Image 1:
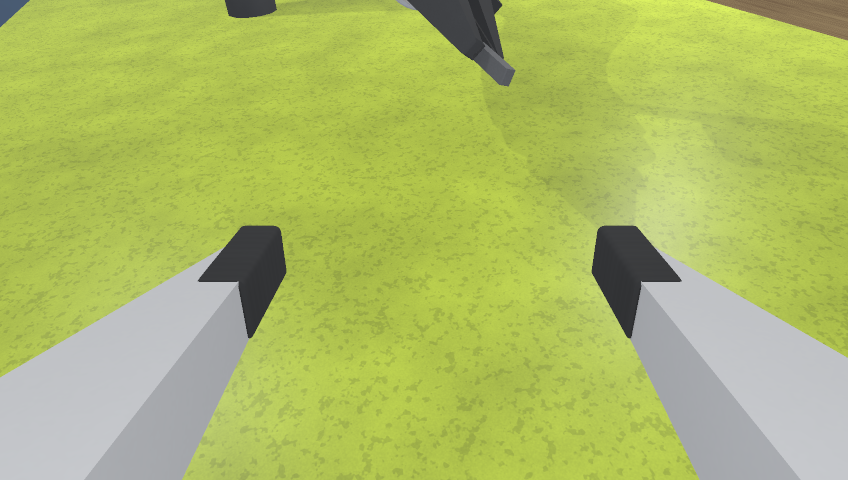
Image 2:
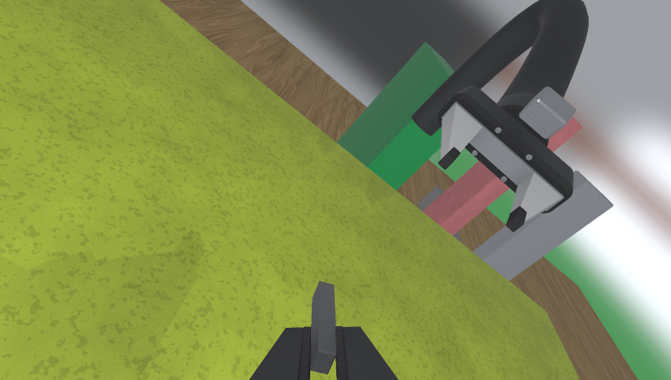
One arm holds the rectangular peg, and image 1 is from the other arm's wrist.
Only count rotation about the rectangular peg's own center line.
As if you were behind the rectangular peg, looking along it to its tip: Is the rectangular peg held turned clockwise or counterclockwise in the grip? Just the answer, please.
clockwise
